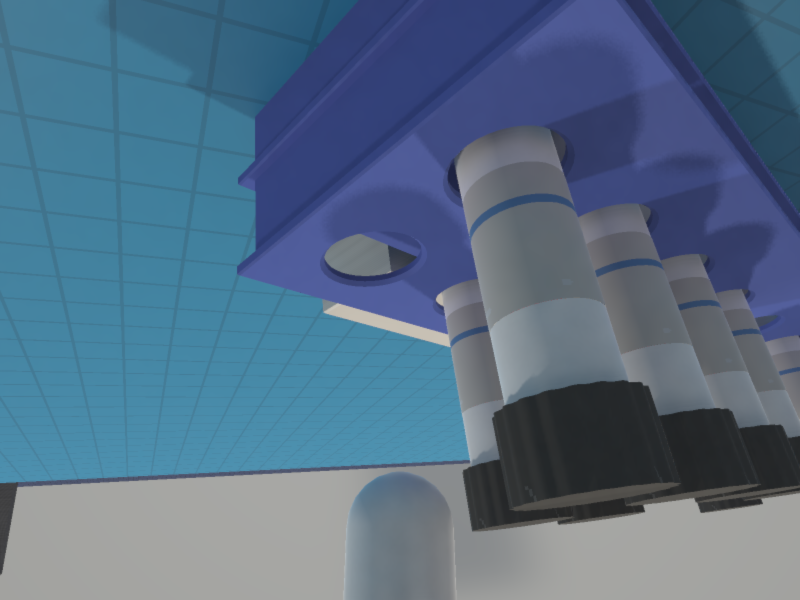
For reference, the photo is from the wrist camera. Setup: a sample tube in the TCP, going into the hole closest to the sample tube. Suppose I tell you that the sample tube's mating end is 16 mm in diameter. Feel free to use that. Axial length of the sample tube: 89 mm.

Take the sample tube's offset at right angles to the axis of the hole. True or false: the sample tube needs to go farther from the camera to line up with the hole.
True

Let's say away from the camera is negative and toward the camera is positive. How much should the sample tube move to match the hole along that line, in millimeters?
-4.7 mm

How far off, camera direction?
4.7 mm too close to the camera.

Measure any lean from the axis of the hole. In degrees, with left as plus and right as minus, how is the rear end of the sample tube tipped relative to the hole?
+6.9°
